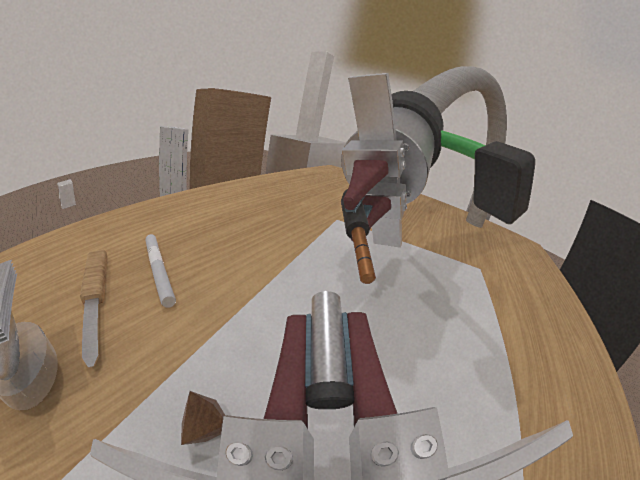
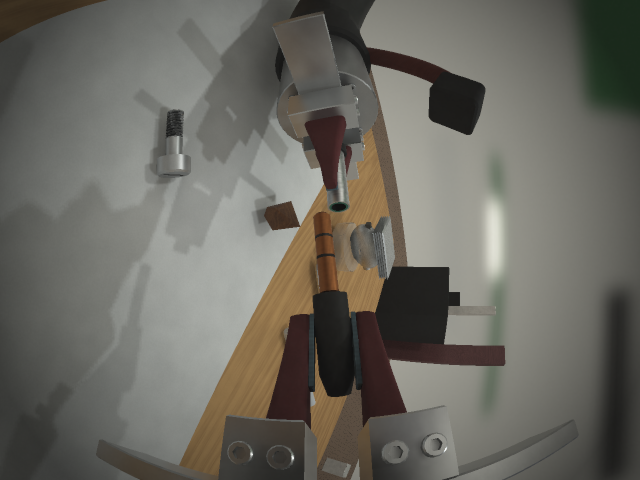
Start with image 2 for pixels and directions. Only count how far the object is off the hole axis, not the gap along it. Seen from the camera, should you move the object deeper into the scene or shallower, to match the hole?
Deeper

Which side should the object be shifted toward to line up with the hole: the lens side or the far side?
the far side

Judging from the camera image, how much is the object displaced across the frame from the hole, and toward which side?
7.2 mm toward the left

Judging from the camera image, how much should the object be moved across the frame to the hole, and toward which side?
7.2 mm toward the right

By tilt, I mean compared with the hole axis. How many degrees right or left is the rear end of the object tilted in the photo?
3° right.
